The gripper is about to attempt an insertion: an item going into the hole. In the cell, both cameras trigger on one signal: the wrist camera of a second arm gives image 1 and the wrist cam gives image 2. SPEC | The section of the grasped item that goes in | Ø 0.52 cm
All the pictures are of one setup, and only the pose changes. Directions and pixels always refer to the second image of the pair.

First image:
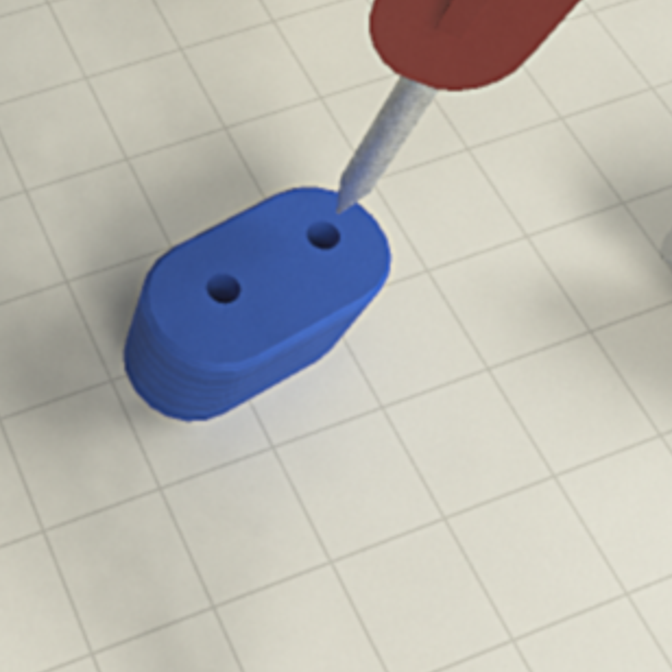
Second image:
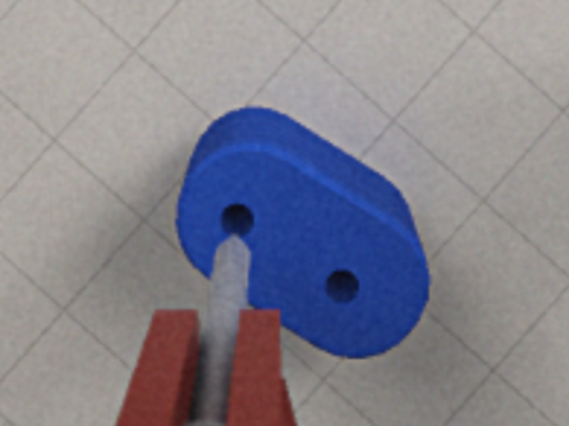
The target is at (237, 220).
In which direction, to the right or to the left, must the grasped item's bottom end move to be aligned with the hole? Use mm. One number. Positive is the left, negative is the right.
0.0
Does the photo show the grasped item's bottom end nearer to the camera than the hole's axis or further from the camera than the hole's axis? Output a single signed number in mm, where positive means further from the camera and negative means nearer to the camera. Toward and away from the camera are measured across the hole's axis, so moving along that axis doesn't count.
0.0
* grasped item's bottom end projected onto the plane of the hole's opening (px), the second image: (237, 220)

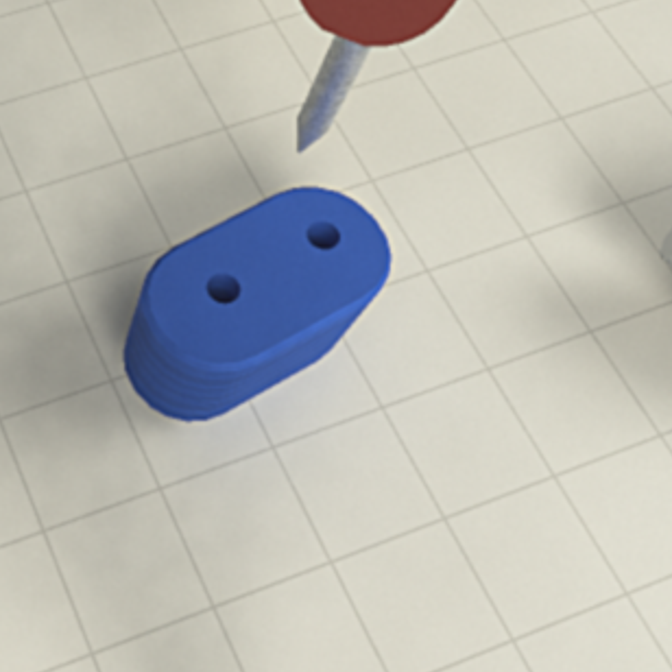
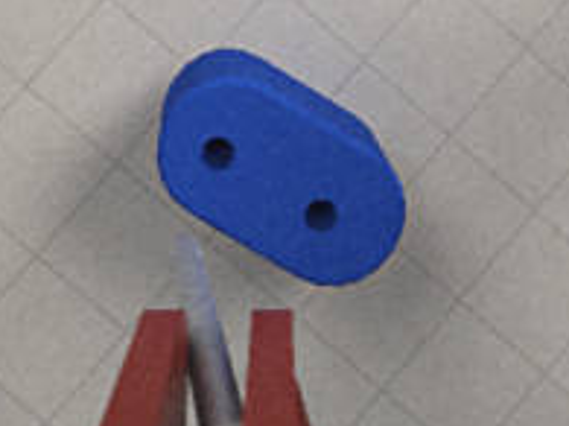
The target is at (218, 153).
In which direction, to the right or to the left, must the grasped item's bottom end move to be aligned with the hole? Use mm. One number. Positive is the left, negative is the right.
-6.0
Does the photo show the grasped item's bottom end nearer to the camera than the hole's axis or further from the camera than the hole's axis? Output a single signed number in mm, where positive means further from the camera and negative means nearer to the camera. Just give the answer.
9.7
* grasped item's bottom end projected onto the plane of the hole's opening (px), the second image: (181, 213)

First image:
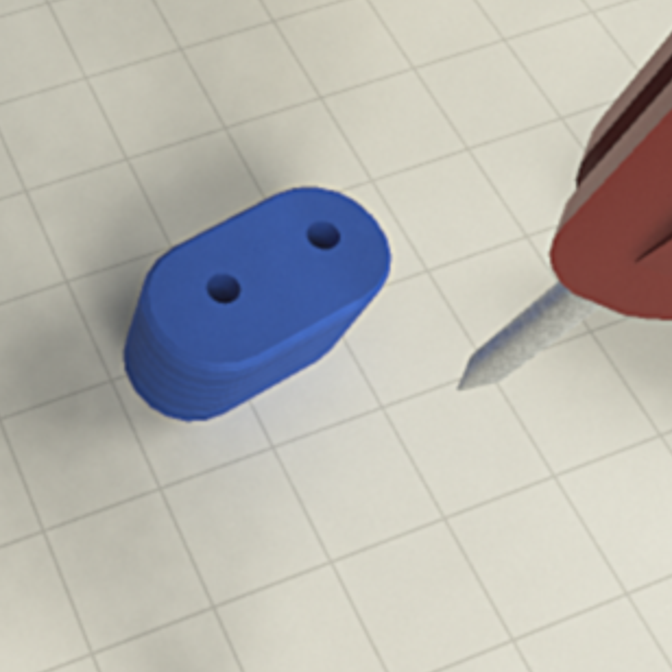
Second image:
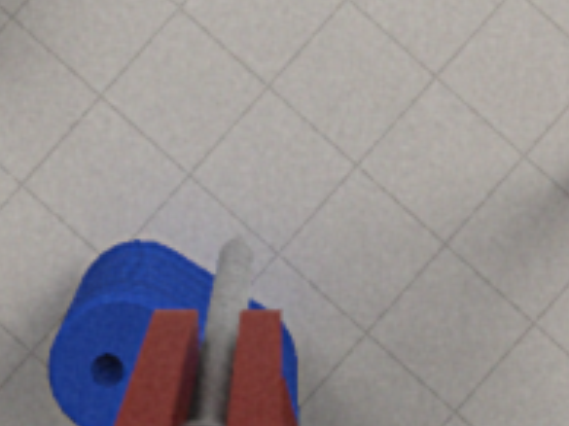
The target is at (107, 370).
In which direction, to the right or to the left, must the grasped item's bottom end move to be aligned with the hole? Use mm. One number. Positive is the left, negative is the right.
15.6
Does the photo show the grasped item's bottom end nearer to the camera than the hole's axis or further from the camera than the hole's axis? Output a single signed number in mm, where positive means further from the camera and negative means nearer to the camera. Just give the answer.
-30.3
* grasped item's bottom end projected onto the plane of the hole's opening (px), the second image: (241, 215)

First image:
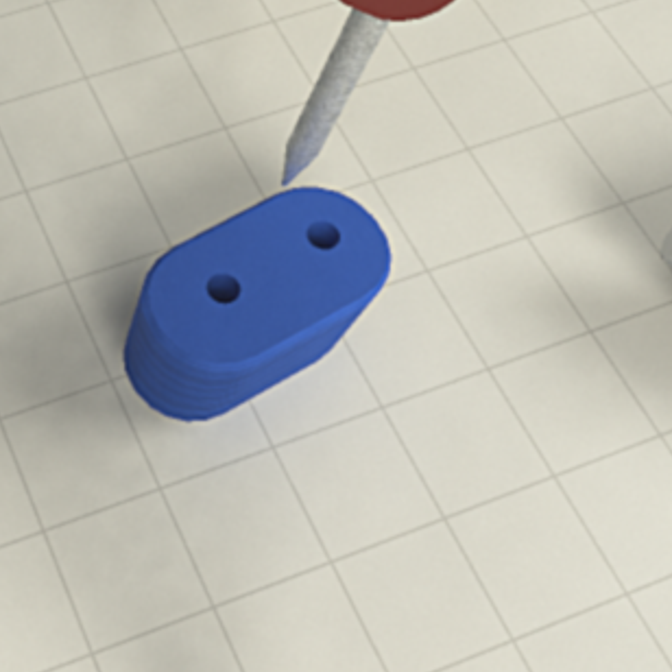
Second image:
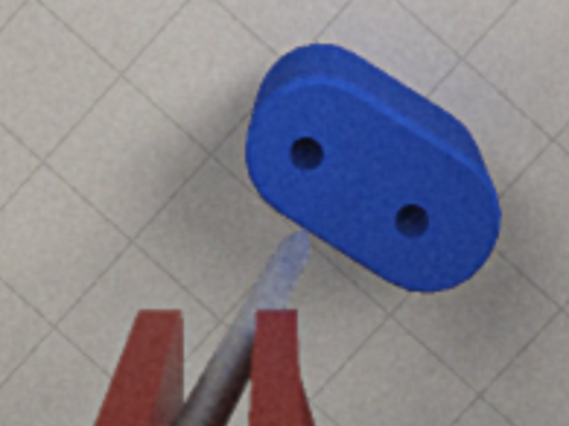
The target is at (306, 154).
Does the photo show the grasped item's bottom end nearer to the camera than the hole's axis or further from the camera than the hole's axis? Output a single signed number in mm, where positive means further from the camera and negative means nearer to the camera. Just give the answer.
9.5
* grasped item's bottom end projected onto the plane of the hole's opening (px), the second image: (306, 211)

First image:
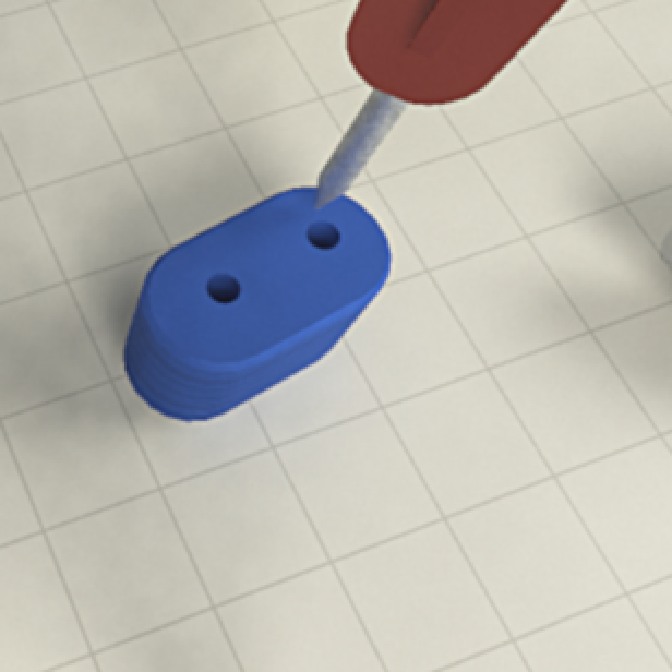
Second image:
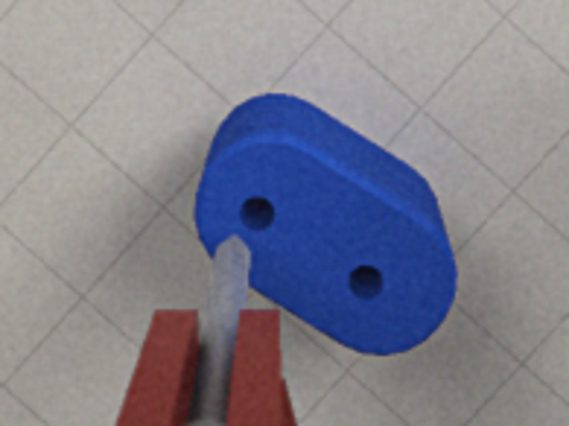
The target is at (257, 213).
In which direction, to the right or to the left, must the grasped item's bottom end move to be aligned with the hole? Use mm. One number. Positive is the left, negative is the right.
-2.9
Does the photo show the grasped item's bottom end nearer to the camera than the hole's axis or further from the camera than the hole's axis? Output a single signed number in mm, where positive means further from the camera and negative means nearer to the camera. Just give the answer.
3.6
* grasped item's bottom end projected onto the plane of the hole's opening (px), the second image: (235, 232)
